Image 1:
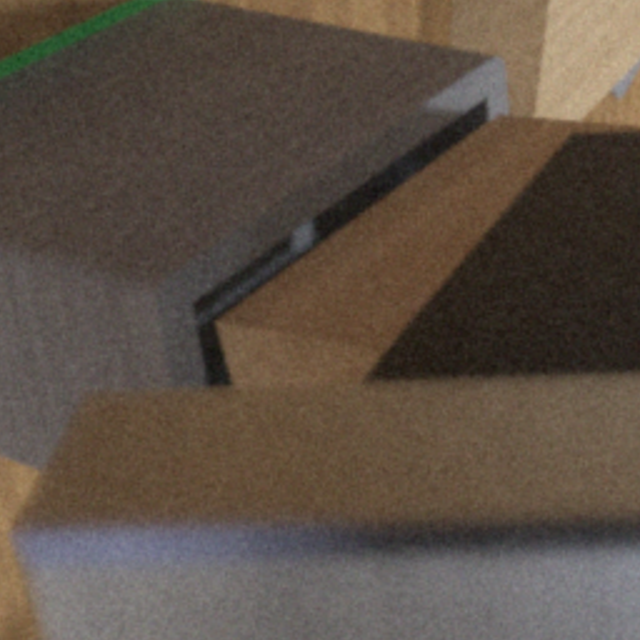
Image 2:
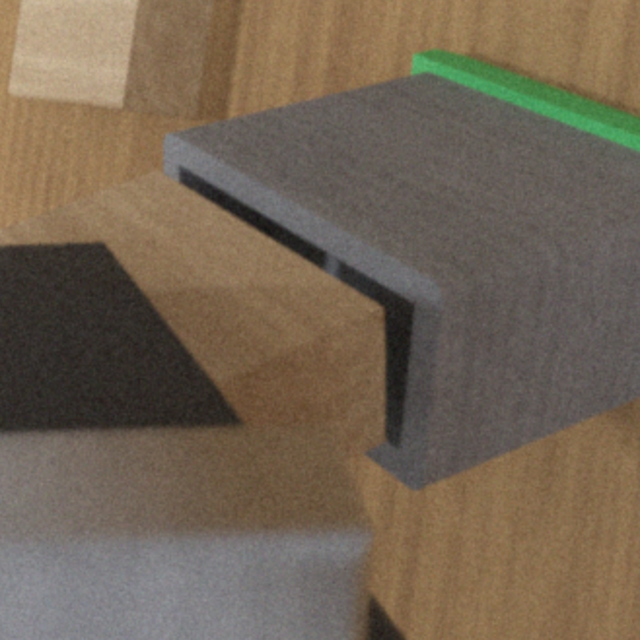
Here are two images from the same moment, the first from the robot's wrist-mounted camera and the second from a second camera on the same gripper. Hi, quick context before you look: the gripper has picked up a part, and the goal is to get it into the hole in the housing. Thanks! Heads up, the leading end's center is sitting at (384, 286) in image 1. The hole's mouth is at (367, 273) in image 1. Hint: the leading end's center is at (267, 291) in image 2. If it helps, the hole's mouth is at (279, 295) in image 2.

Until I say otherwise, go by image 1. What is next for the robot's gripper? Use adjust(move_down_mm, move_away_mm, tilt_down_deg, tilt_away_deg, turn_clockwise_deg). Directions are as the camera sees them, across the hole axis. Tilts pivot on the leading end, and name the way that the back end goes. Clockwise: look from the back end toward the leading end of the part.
adjust(-0.9, -0.8, 5, 4, 0)
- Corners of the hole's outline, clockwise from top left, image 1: (192, 303), (487, 96), (501, 250), (225, 484)
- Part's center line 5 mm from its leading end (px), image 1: (421, 292)
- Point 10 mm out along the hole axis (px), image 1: (443, 294)
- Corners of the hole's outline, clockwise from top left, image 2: (179, 164), (415, 304), (400, 451), (177, 288)
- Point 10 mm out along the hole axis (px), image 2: (218, 314)
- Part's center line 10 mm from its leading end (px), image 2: (206, 317)
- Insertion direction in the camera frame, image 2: [0.88, -0.22, 0.41]
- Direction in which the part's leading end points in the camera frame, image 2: [0.87, -0.33, 0.36]
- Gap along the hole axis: 2 mm
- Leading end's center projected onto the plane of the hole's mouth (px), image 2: (279, 287)
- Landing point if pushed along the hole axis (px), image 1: (369, 282)
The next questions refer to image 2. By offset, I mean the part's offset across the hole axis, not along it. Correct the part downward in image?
Yes
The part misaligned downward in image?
No
